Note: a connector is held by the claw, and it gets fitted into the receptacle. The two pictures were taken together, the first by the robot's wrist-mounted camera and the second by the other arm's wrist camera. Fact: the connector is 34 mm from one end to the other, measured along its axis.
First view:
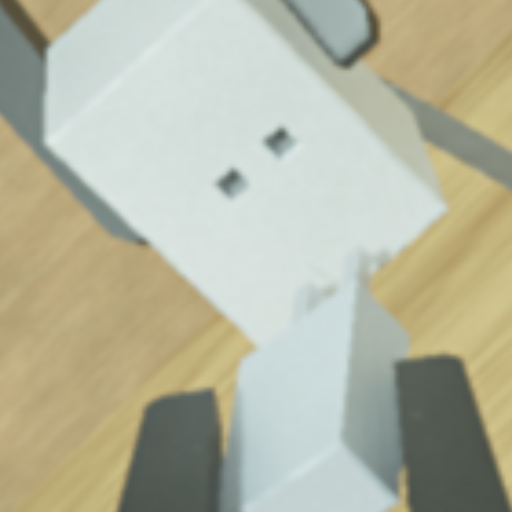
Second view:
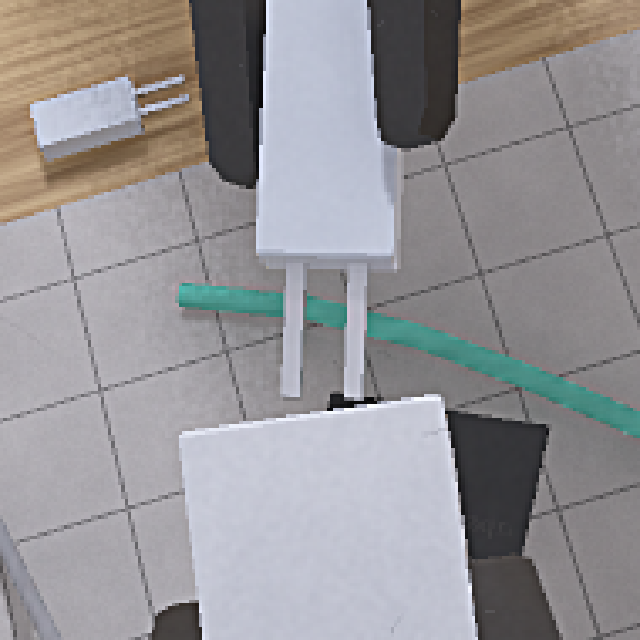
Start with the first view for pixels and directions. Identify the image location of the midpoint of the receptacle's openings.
(257, 164)

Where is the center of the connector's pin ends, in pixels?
(334, 273)

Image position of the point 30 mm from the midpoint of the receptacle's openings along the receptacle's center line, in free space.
(287, 322)

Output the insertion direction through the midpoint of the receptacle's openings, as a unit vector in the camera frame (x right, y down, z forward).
[-0.13, -0.36, 0.92]

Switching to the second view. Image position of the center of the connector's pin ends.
(322, 398)

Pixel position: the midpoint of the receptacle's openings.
(309, 441)

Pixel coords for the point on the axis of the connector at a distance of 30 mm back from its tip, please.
(337, 41)

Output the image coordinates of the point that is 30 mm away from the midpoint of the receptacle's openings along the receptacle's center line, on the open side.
(259, 70)

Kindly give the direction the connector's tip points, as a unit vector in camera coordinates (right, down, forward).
[-0.03, 0.99, -0.15]

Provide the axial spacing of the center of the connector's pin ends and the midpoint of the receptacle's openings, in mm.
4.9 mm

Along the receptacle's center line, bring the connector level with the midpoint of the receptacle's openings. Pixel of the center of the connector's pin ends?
(330, 457)

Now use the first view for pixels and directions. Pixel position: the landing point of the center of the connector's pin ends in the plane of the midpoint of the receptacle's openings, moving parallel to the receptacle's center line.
(328, 249)

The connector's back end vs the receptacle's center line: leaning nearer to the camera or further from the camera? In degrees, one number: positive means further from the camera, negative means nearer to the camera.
4

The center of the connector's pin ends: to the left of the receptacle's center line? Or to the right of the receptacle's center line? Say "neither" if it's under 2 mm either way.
Right

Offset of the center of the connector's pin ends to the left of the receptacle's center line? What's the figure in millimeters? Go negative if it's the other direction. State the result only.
-4.0

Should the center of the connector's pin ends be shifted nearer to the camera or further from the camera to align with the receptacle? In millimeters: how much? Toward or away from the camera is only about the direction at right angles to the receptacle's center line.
Nearer, 8.4 mm

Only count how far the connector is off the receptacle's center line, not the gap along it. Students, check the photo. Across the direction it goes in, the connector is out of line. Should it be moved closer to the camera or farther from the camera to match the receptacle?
Closer

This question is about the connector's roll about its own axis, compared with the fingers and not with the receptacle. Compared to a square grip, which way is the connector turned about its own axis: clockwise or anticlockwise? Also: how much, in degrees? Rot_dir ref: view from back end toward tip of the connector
Anticlockwise, 32°

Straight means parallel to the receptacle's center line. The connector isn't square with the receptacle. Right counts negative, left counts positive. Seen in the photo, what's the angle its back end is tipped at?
10°

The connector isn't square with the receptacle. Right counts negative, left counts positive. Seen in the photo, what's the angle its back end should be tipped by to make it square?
-10°
